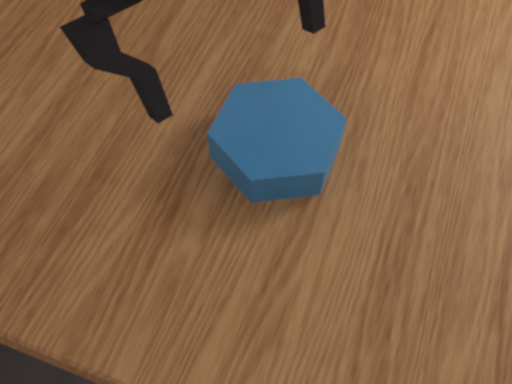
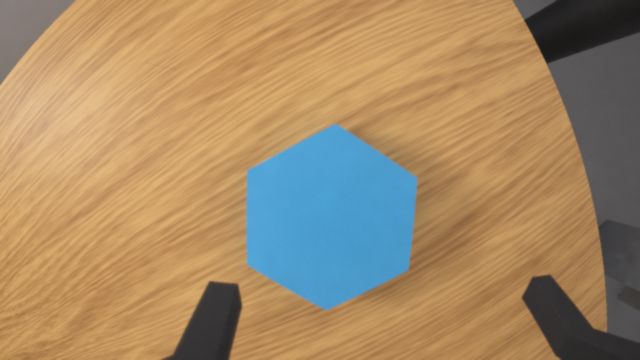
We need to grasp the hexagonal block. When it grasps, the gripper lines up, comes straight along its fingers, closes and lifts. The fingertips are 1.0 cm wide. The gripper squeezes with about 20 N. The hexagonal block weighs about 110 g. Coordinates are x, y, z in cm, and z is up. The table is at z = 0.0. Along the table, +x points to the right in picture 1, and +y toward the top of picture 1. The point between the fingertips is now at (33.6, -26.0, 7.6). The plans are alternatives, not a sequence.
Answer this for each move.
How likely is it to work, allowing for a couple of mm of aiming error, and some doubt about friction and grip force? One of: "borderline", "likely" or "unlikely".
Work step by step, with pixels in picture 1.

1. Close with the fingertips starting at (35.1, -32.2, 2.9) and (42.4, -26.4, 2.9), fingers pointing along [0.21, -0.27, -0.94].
Open fingertips: (269, 216) and (390, 132)
Their height above the table: 2.9 cm
Way in: clear.
Between the pads: nothing. They close 0.7 cm to the side of it.
Answer: unlikely

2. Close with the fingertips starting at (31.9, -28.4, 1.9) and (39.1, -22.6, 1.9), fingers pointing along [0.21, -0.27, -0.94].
Open fingertips: (213, 168) and (329, 94)
Their height above the table: 1.9 cm
Way in: clear.
The fingers overlap it by 0.8 cm from their tips.
Width at the pads: 7.3 cm
Once gripped, the pads press on it head-on.
Weight: about 110 g
Center of mass: (276, 138)
The pads can hold that.
Answer: likely
